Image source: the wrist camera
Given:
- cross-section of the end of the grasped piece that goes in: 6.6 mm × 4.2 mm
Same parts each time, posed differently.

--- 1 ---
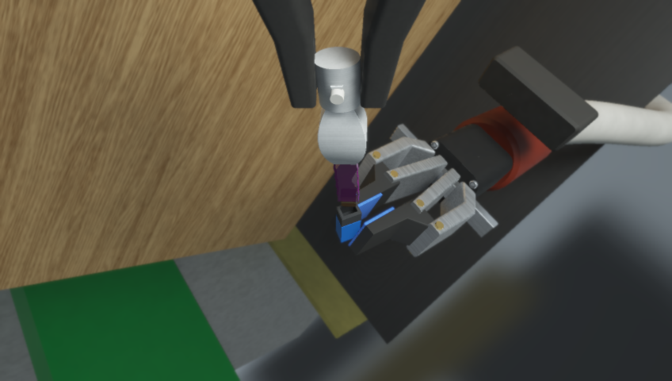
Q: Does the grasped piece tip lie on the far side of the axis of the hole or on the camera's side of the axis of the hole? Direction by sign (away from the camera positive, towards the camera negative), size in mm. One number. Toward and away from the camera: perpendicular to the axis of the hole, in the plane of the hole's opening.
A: +2
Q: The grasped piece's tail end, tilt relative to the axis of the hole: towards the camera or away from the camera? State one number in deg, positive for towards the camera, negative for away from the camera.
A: -1
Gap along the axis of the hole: 3 mm

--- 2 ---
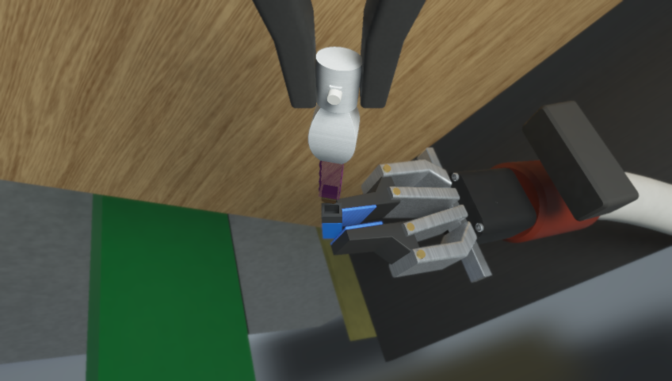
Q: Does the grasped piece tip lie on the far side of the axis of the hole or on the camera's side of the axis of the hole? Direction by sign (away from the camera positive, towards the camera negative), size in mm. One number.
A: +1
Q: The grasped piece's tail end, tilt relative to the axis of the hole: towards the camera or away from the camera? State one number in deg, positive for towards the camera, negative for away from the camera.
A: 0
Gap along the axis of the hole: 8 mm

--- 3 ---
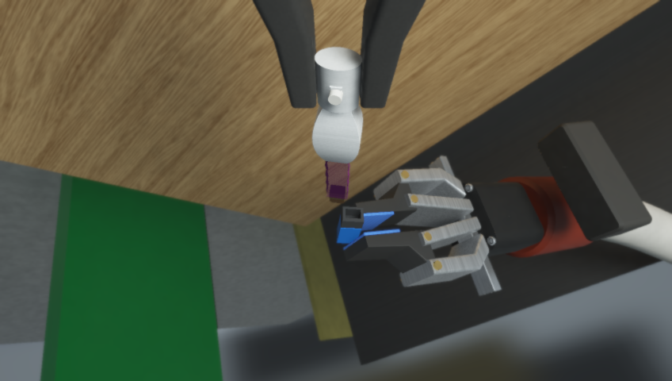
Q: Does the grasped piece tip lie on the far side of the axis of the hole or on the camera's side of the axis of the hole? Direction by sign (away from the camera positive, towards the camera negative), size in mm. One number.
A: +4
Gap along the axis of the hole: 1 mm

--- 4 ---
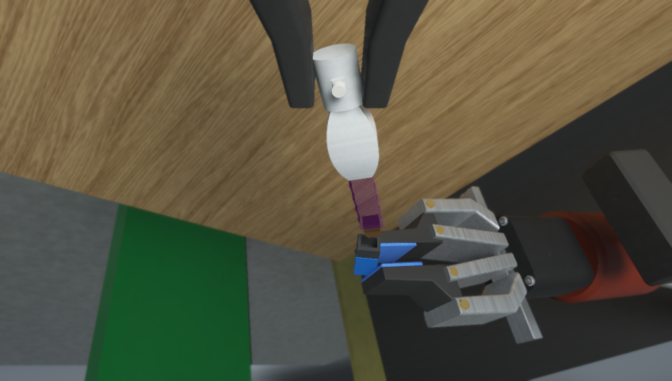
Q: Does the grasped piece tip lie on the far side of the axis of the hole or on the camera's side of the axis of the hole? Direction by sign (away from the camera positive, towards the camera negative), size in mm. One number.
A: +2
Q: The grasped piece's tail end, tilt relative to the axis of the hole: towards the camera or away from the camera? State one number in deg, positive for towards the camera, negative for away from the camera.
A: -9
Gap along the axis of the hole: 3 mm

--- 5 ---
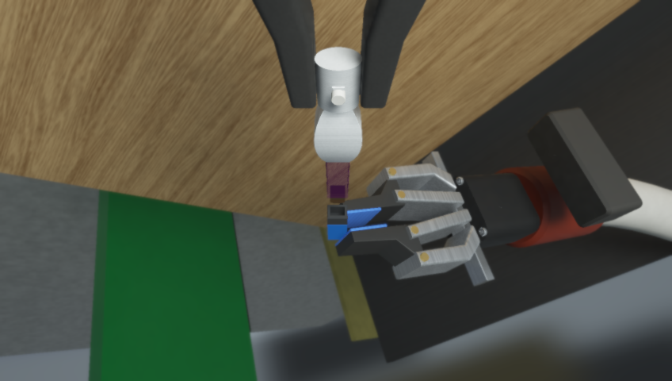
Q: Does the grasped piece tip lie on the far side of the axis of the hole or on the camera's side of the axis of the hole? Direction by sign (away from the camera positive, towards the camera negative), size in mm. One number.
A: 0
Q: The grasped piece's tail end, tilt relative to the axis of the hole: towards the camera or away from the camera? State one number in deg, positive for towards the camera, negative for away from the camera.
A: 0
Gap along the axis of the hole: 11 mm
